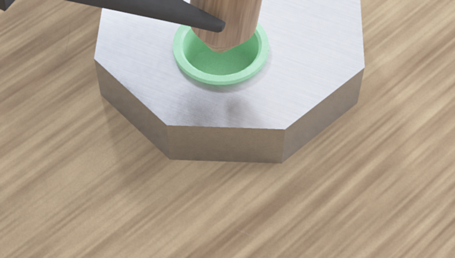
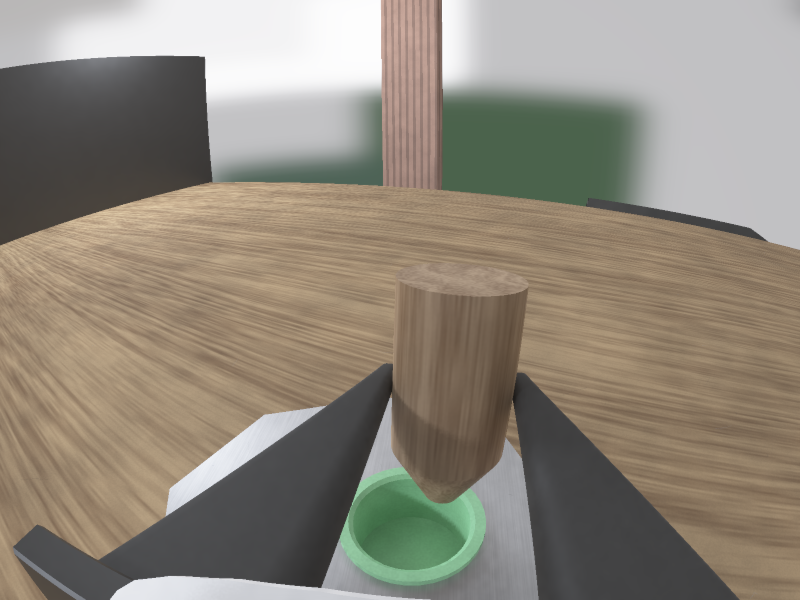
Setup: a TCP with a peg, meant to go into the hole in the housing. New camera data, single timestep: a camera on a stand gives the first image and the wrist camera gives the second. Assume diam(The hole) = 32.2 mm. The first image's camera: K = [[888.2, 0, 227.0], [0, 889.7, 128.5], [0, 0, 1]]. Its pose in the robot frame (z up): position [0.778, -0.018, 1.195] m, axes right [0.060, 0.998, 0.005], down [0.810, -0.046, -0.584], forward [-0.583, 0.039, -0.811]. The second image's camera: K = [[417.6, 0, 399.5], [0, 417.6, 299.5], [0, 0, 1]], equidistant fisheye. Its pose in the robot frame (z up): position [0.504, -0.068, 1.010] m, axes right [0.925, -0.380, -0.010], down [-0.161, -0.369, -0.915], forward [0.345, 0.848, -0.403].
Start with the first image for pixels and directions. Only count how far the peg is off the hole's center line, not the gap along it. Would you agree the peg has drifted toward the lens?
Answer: Yes

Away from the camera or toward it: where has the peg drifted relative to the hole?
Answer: Toward it

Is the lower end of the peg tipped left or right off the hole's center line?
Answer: left
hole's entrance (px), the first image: [220, 43]
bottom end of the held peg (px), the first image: [219, 43]
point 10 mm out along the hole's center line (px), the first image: [220, 27]
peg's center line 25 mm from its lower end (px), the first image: [225, 4]
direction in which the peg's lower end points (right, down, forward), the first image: [-0.10, 0.52, 0.85]
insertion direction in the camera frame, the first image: [-0.01, 0.58, 0.81]
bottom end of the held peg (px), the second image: [441, 492]
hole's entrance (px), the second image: [411, 518]
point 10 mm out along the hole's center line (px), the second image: [412, 496]
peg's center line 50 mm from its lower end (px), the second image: [459, 310]
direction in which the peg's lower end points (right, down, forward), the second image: [-0.03, 0.96, 0.29]
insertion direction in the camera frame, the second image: [0.01, 0.92, 0.40]
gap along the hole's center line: 9 mm
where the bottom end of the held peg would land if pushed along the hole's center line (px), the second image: [439, 512]
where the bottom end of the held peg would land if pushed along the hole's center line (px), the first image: [219, 58]

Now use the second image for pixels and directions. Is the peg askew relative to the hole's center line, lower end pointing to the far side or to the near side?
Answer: near side

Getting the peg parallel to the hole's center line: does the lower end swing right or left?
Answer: right

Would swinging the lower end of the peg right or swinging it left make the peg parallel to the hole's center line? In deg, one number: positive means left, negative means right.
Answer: -2
